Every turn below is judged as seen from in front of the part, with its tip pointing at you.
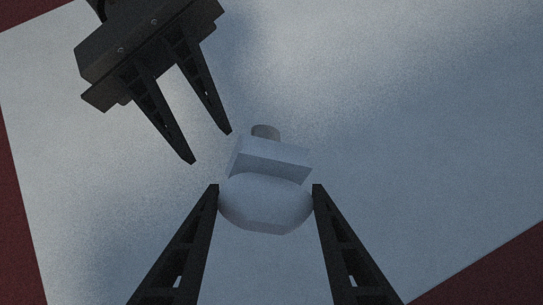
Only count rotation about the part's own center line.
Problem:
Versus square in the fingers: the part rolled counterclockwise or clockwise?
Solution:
counterclockwise
